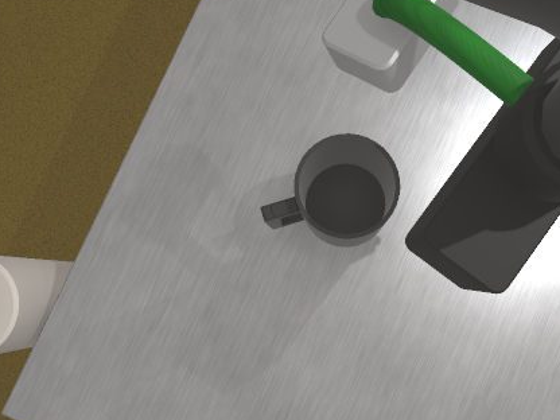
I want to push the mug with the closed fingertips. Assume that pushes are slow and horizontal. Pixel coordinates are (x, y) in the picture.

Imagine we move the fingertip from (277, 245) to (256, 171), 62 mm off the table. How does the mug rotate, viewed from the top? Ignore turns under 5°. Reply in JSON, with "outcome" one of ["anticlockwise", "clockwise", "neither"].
{"outcome": "clockwise"}
